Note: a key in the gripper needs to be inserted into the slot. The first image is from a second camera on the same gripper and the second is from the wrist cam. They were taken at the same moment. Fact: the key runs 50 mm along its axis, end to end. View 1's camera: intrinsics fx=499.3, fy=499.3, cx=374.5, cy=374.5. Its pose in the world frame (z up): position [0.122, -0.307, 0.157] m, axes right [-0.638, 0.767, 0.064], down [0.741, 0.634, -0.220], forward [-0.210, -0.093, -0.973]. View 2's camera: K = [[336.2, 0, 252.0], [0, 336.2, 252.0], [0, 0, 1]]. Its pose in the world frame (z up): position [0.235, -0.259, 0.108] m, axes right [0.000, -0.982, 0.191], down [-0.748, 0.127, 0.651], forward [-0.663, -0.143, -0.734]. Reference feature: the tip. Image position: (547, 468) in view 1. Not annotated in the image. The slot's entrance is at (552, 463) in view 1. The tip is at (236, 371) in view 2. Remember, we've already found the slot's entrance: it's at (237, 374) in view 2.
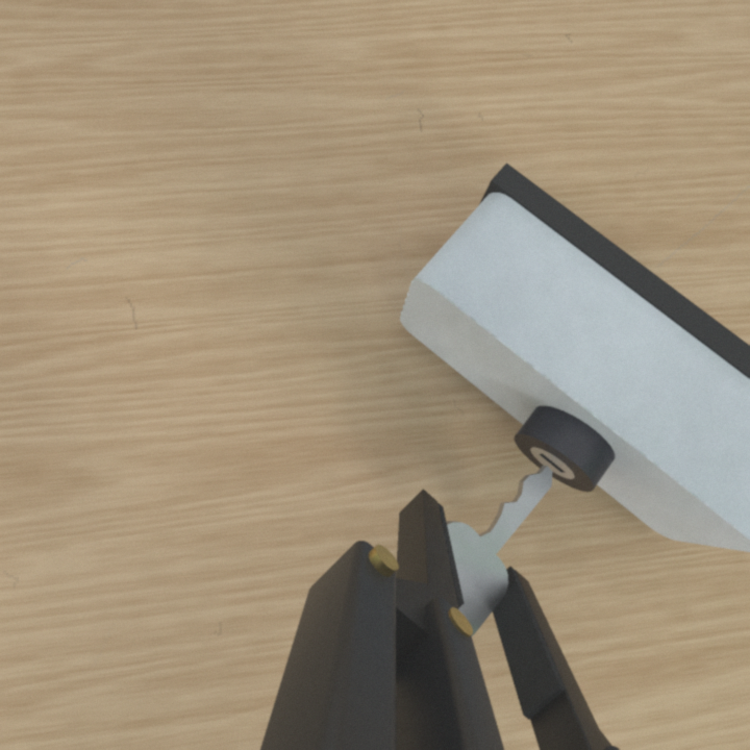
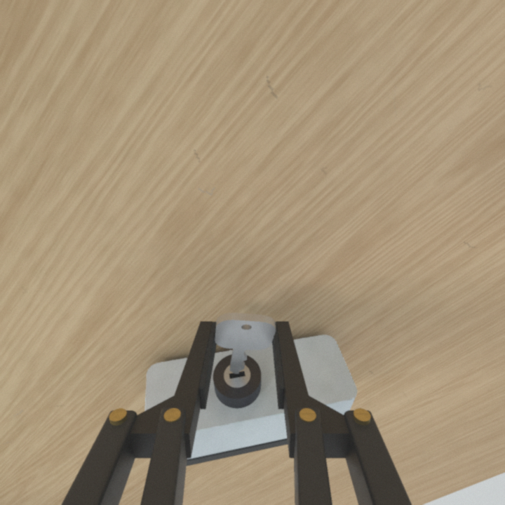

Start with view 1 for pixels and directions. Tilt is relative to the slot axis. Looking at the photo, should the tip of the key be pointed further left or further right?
It should be pointed further left.
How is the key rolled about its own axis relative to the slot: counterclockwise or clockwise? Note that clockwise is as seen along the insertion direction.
clockwise
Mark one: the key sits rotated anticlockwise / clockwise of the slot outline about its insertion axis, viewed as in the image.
clockwise
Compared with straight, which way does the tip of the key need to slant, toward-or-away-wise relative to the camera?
Toward the camera
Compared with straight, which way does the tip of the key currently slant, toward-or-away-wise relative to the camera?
Away from the camera
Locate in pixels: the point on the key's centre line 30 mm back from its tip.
(477, 552)
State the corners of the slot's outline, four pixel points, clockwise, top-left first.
(538, 454), (542, 453), (565, 472), (561, 472)
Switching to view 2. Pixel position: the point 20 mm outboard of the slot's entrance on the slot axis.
(235, 352)
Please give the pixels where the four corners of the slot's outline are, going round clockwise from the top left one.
(228, 373), (244, 370), (245, 376), (229, 379)
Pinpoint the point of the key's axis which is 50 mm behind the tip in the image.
(247, 317)
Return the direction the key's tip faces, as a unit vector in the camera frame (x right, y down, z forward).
[-0.12, 0.67, 0.73]
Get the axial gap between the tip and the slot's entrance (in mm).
2 mm
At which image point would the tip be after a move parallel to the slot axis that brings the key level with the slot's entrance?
(236, 373)
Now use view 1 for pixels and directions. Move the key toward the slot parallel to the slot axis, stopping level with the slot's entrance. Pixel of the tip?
(551, 463)
